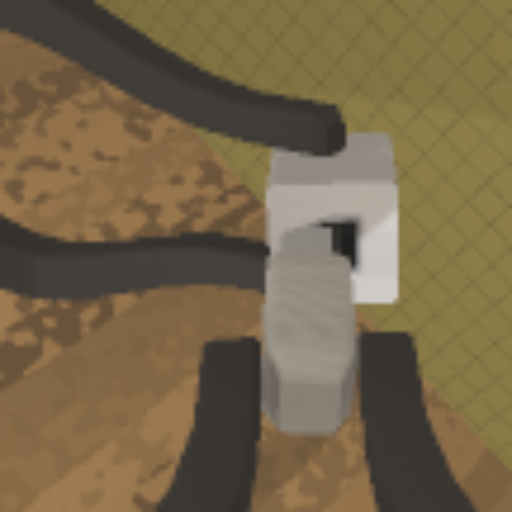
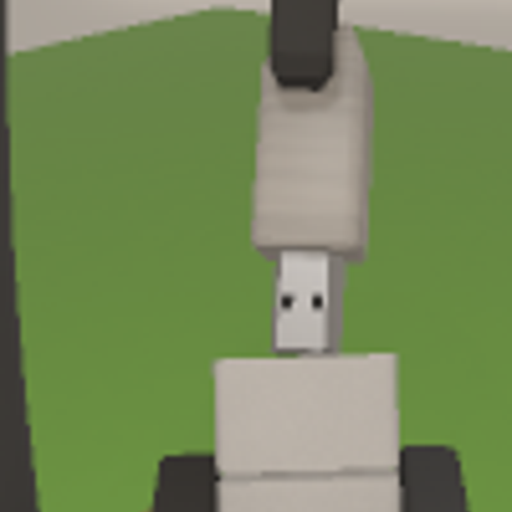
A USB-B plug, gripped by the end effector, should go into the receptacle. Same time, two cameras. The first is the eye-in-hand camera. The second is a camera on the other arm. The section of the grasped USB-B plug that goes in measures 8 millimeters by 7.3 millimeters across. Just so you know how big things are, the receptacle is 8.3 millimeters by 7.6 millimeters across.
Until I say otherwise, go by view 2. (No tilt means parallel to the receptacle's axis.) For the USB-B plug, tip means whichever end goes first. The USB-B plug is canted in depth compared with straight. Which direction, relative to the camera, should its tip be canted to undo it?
Away from the camera
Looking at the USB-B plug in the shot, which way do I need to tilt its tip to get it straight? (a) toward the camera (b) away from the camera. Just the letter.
b
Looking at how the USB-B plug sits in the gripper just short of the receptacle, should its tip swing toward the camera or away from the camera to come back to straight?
Its tip should swing 2° away from the camera.
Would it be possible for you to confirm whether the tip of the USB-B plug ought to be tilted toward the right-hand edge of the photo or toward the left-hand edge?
It ought to be tilted toward the right-hand edge.
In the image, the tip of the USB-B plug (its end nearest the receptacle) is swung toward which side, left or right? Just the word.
left
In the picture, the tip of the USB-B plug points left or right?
left
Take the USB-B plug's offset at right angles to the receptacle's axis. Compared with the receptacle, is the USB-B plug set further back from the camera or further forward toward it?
Further forward
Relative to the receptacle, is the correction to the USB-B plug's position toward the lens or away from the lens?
Away from the lens
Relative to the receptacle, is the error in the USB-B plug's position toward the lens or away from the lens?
Toward the lens
